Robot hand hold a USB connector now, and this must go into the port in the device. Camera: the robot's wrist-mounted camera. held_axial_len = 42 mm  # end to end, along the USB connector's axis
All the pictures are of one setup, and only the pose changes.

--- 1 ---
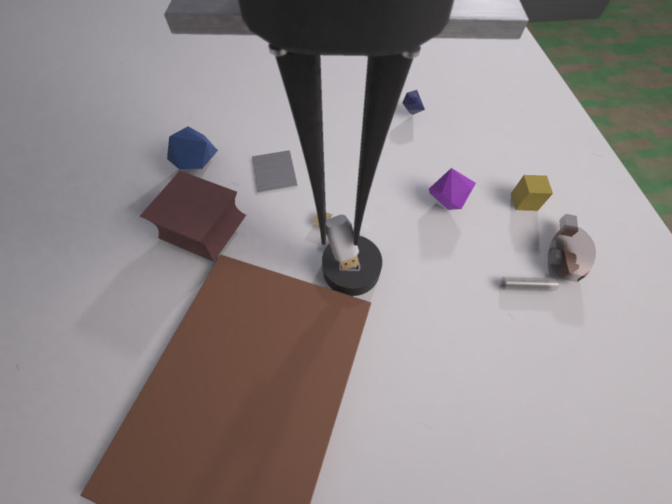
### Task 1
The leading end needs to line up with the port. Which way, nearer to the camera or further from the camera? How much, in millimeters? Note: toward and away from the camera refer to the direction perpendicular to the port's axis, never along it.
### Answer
Further, 3 mm
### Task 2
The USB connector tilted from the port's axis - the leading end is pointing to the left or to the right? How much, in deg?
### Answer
Right, 14°
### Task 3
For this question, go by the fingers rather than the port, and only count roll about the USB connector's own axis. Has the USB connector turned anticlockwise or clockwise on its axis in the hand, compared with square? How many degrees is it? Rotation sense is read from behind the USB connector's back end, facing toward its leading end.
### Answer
Anticlockwise, 20°
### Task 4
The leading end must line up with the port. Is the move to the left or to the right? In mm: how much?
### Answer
0 mm
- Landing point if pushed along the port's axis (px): (349, 270)
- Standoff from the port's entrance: 8 mm

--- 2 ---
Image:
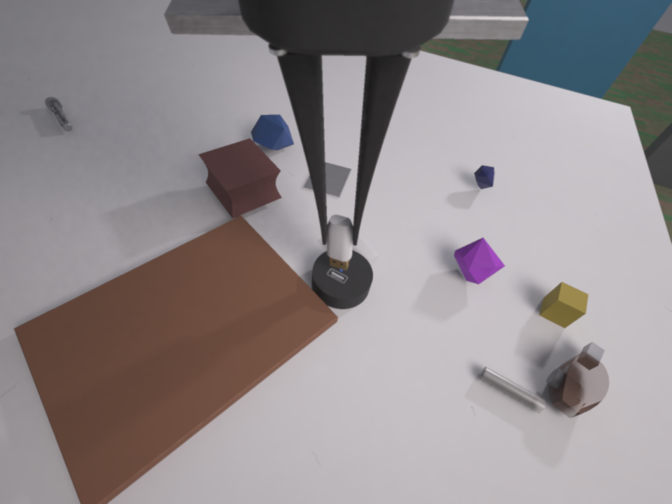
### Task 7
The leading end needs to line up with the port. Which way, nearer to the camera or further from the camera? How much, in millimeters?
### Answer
Nearer, 2 mm
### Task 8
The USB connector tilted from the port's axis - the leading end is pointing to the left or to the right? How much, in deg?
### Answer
Right, 5°
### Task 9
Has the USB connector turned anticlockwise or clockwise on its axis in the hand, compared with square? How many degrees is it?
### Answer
Clockwise, 21°
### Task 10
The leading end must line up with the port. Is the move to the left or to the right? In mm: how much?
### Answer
0 mm
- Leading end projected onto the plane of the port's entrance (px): (337, 273)
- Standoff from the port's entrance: 9 mm

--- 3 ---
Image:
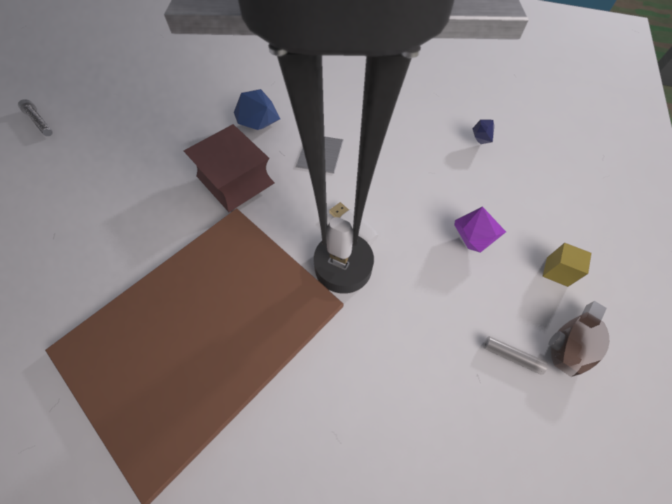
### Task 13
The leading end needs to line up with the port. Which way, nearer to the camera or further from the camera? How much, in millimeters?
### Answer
0 mm
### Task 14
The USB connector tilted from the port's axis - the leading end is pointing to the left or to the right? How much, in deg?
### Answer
0°
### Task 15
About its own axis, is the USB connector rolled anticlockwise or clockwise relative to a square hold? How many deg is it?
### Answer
Clockwise, 25°
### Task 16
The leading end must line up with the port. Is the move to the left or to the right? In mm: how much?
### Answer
0 mm
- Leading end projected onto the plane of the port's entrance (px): (338, 262)
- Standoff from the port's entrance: 6 mm

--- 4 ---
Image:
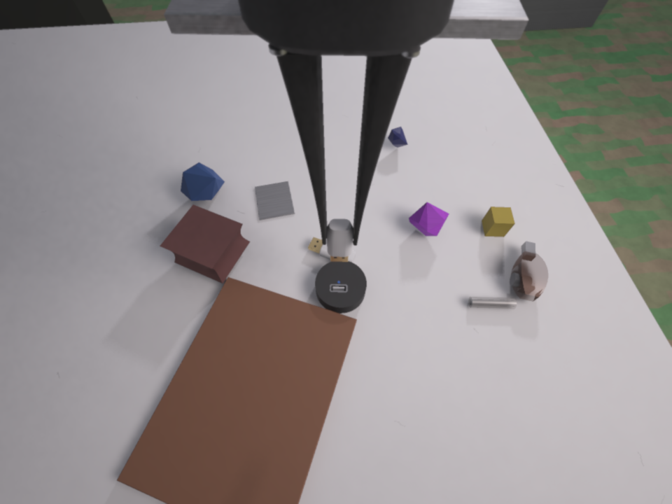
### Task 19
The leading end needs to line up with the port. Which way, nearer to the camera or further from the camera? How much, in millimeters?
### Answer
0 mm
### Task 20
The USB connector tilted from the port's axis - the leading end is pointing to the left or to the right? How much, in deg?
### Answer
0°
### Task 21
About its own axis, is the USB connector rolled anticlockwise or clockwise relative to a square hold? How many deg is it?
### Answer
0°
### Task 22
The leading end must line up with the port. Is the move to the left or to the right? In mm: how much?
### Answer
0 mm
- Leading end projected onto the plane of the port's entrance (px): (338, 288)
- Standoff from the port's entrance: 51 mm

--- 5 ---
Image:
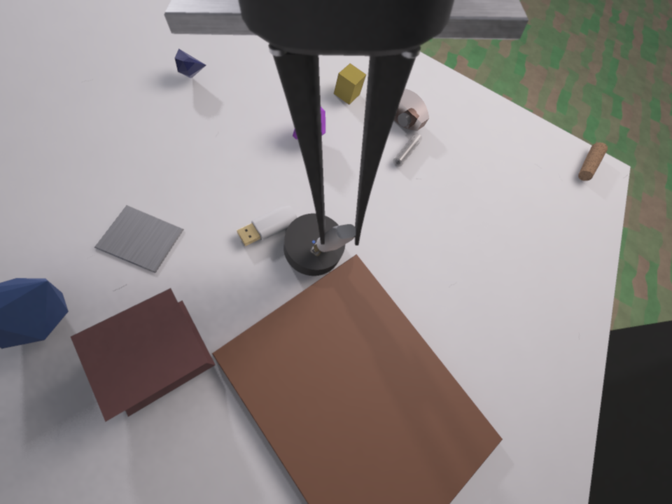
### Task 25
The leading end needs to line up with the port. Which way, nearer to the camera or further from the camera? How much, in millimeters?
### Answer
Further, 1 mm
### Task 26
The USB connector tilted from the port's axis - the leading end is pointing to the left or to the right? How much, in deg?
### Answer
Left, 13°
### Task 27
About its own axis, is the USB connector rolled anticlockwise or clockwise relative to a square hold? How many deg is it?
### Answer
Anticlockwise, 17°
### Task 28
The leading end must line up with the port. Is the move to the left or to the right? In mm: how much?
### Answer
Left, 2 mm
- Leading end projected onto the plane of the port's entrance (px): (321, 248)
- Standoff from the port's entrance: 1 mm

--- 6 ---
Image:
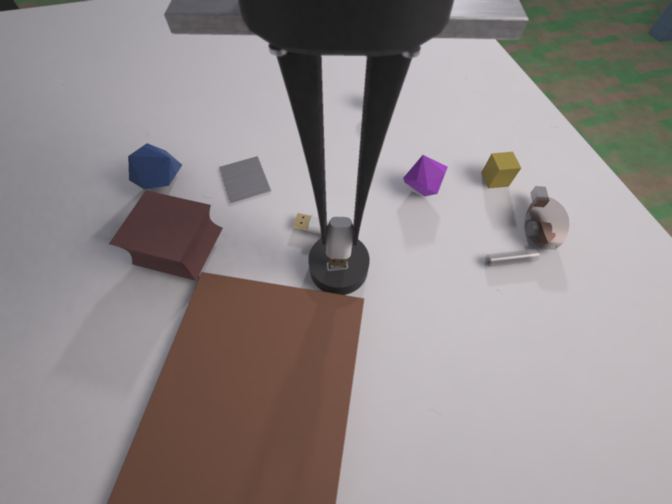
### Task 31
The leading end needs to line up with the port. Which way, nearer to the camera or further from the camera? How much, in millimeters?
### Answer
0 mm
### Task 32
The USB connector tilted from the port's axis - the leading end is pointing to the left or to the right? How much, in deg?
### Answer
Left, 2°
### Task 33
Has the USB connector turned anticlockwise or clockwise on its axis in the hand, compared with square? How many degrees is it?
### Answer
0°
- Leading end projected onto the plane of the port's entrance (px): (337, 265)
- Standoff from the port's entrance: 3 mm

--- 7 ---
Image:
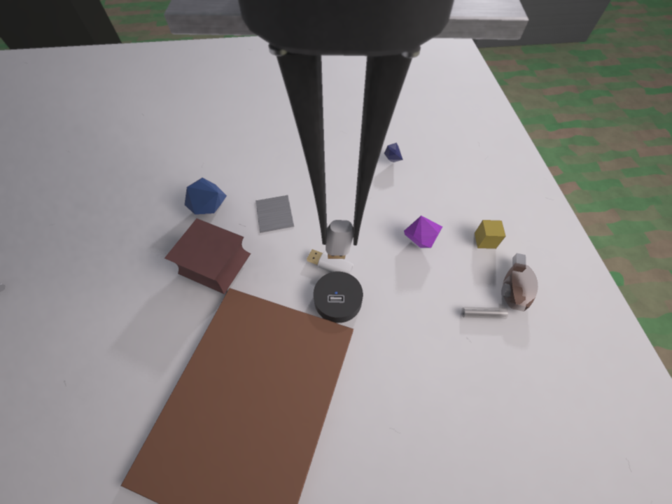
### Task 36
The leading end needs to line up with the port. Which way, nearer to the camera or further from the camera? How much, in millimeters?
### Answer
Nearer, 4 mm
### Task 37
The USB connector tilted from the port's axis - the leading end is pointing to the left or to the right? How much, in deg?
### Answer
Left, 4°
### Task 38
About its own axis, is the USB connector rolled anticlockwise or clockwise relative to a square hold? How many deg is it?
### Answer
Anticlockwise, 2°
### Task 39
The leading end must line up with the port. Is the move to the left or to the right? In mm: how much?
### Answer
0 mm
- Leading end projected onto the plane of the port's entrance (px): (336, 294)
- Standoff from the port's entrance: 65 mm

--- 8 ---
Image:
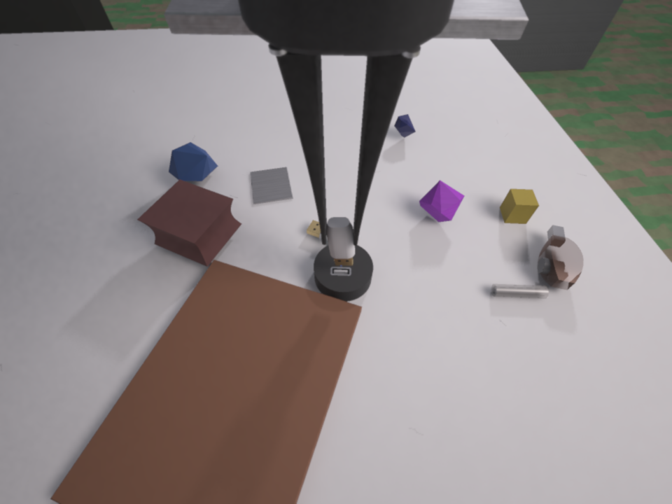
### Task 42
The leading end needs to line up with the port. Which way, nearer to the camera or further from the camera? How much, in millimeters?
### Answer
0 mm
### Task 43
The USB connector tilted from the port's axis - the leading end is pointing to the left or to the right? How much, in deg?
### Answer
Right, 6°
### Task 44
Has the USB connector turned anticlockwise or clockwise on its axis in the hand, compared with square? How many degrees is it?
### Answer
Clockwise, 2°
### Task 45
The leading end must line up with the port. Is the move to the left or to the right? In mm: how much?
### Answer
Left, 2 mm
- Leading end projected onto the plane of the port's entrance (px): (343, 271)
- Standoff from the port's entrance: 11 mm
